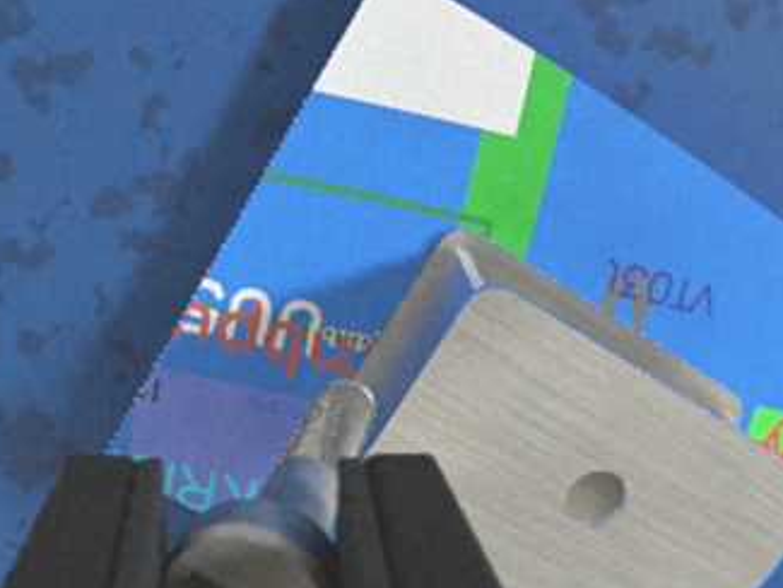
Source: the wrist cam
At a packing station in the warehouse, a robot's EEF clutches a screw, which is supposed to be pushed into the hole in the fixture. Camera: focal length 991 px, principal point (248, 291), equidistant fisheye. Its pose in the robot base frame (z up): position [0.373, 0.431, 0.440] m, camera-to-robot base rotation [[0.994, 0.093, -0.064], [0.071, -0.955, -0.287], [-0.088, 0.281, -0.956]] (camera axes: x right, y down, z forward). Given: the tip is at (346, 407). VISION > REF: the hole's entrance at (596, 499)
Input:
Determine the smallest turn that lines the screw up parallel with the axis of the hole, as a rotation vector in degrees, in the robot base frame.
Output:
[4, 9, 0]

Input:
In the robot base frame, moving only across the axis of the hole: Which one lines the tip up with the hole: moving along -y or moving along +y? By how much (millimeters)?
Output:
11.2 mm -y

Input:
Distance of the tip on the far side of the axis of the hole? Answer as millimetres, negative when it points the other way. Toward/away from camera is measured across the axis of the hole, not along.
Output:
-25.0

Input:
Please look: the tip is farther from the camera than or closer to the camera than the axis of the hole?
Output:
closer

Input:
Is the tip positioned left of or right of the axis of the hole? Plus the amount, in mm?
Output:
29.3 mm left

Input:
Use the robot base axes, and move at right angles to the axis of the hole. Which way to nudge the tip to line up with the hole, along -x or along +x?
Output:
+x

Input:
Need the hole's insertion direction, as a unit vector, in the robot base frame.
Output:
[0.00, 0.00, -1.00]

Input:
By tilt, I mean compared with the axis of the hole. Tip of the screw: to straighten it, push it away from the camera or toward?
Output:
Toward

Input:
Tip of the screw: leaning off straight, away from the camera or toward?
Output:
Away

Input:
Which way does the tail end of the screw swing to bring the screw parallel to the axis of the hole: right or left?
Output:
right

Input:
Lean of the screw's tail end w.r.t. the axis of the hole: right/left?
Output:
left

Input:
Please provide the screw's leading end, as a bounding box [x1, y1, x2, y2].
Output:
[317, 379, 375, 434]

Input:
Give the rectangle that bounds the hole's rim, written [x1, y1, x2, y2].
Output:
[565, 470, 627, 527]

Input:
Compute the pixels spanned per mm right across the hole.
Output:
7.0

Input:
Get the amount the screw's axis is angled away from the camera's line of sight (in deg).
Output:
20

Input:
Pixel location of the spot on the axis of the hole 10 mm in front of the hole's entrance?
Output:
(613, 535)

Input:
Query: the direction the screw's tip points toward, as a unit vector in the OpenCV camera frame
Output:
[0.25, -0.19, 0.95]

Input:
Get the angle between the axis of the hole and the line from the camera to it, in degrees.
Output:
32

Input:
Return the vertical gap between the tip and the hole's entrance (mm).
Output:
0.8

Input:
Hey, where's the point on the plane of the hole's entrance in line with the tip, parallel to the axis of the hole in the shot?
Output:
(346, 404)
